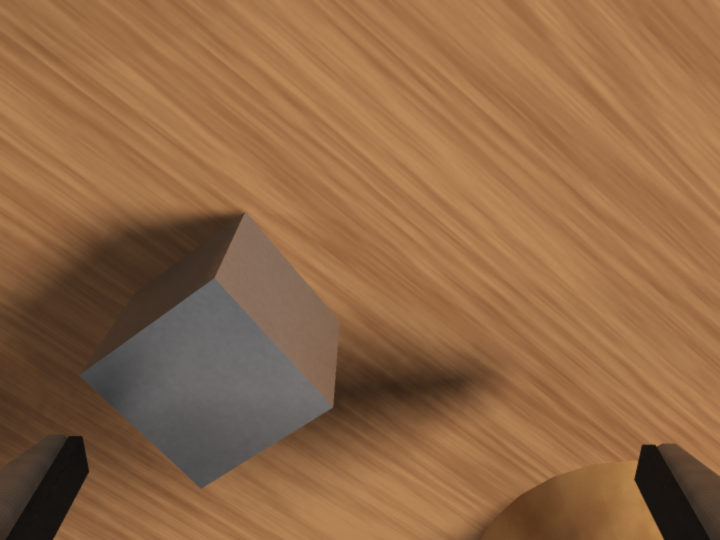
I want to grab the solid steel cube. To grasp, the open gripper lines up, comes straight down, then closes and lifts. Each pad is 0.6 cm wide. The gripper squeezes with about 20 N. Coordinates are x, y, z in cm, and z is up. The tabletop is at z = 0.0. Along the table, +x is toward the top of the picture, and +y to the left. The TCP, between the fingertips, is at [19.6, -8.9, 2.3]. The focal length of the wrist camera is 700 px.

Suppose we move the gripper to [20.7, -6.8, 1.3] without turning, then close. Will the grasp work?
Yes
